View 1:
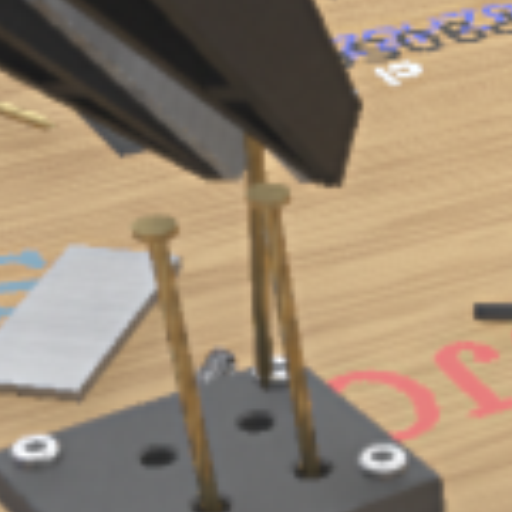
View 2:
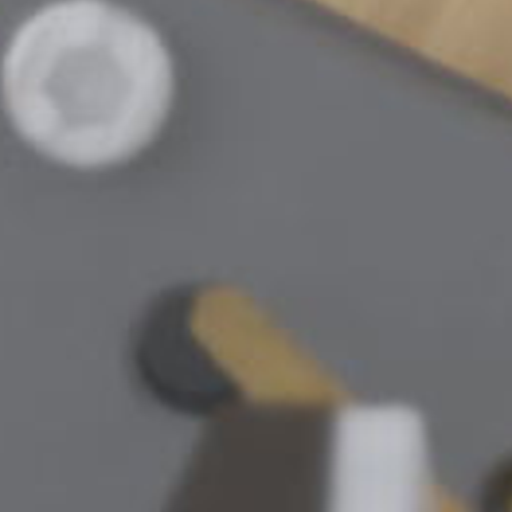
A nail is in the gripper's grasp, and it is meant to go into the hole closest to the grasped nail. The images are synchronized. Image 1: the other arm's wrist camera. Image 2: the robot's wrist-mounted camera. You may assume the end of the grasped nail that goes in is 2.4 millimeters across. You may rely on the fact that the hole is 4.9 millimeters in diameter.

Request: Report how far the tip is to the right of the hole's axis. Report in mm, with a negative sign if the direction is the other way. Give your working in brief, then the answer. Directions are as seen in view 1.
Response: Tip at (265, 390), hole at (256, 421)
Gap along the axis ≈ 3.2 mm
Pushed straight in, it lands at (268, 411)
Its miss has a component of 13.4 px right
Scale that way ≈ 7.46 px/mm
Offset = 13.4 / 7.46 = 1.8 mm
Final answer: 1.8
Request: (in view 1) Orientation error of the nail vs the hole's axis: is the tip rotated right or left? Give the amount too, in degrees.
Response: Left, 6°
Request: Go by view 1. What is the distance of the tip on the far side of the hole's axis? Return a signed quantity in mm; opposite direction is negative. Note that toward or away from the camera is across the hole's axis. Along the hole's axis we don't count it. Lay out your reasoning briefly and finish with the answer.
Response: Tip at (265, 390), hole at (256, 421)
Gap along the axis ≈ 3.2 mm
Pushed straight in, it lands at (268, 411)
Its miss has a component of 8.1 px to the far side
Scale that way ≈ 3.79 px/mm
Offset = 8.1 / 3.79 = 2.1 mm
Final answer: 2.1
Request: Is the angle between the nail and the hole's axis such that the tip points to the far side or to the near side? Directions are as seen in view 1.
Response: Far side
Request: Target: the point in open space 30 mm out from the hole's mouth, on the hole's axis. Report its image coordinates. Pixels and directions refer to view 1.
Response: (218, 206)
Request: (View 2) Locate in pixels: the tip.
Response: (201, 296)
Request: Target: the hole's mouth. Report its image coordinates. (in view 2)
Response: (201, 357)
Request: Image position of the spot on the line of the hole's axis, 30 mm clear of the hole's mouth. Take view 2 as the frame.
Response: (210, 497)
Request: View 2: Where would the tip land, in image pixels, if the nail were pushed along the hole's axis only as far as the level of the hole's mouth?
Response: (200, 285)
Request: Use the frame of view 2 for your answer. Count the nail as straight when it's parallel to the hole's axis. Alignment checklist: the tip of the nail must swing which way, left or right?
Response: right
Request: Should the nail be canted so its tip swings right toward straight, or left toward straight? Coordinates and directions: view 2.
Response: Right
